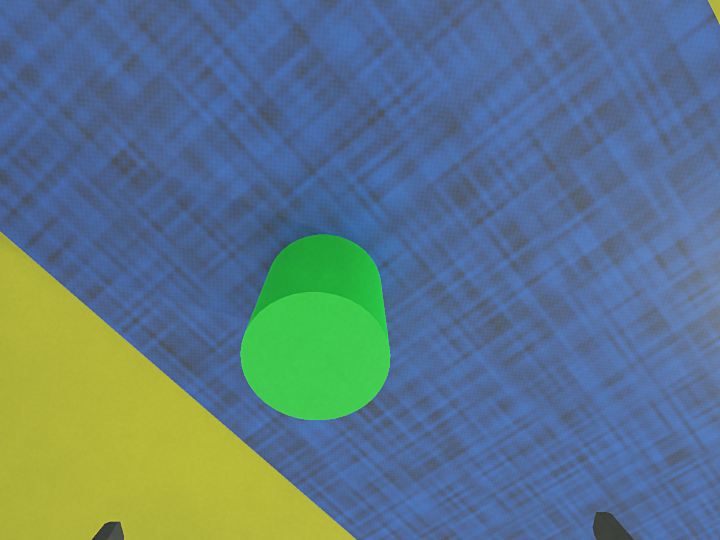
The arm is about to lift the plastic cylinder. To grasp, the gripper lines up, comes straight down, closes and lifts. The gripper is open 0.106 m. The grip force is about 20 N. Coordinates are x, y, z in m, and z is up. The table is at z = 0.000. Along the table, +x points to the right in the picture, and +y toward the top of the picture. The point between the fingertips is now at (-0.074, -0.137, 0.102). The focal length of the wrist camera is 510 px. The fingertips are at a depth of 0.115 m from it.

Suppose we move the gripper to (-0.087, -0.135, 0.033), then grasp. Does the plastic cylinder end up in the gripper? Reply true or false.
true

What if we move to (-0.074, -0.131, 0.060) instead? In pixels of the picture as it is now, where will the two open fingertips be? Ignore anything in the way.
(177, 393) and (536, 387)
